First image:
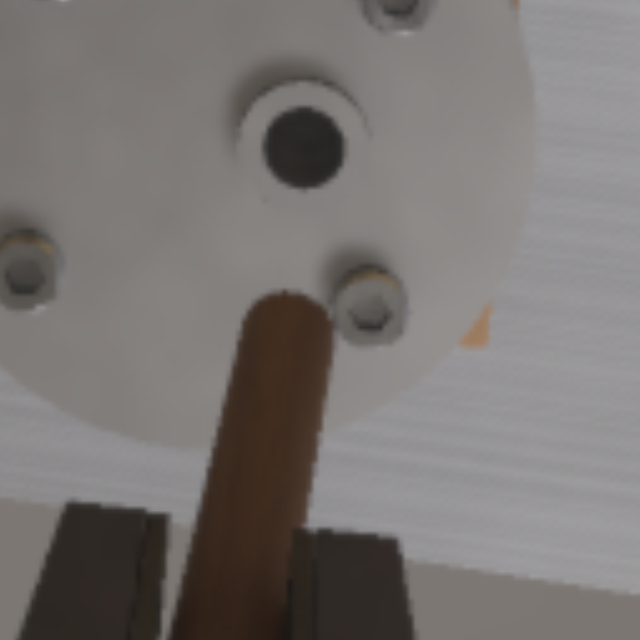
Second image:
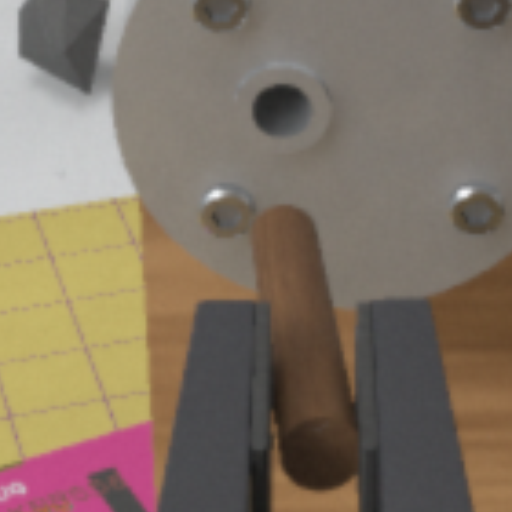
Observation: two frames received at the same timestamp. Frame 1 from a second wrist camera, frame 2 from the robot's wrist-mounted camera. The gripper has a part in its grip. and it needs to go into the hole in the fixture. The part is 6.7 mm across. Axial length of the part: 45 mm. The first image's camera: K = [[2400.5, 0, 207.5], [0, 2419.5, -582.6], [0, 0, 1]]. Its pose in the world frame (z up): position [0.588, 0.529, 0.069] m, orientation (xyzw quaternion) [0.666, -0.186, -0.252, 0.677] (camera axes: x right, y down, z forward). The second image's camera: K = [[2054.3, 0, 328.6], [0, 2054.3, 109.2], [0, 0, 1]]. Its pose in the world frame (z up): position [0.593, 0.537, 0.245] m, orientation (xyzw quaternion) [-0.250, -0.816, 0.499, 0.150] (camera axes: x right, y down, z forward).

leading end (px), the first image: (288, 335)
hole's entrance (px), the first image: (303, 148)
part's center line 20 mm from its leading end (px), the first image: (254, 505)
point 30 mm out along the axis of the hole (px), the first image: (298, 291)
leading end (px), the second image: (283, 235)
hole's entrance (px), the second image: (282, 111)
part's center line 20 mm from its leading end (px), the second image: (298, 321)
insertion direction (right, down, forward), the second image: [-0.01, -0.46, 0.89]
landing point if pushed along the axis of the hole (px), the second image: (285, 92)
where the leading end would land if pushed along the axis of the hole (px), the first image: (295, 175)
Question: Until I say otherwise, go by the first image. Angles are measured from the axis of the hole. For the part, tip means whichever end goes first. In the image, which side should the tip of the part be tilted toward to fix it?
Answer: Left
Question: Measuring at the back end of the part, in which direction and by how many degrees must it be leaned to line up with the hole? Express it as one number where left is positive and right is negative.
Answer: -5°
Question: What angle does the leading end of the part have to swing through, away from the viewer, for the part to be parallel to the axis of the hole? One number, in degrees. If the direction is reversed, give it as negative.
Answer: 7
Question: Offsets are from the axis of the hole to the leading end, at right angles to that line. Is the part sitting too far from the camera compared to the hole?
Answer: Yes
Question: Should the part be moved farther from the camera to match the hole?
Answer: No
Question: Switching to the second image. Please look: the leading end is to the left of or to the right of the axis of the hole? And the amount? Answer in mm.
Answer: right, 0.4 mm
